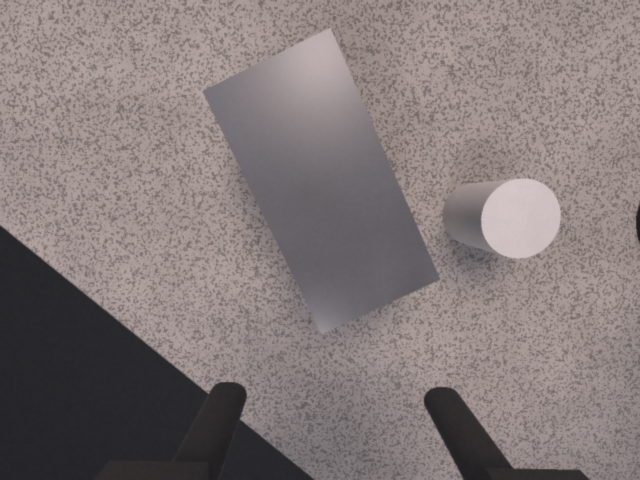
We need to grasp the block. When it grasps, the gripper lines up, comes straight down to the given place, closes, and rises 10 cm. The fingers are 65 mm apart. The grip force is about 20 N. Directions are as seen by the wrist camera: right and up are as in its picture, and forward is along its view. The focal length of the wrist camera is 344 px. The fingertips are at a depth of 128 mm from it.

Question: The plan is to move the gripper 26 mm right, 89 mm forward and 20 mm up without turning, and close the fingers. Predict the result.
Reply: A finger hits the block on the way in.

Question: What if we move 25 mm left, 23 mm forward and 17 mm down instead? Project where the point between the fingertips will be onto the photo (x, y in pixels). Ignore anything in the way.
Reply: [276, 409]

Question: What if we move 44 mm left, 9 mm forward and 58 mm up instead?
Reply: [222, 239]

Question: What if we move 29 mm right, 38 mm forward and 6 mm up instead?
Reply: [392, 347]

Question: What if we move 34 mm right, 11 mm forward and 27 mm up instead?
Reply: [417, 316]
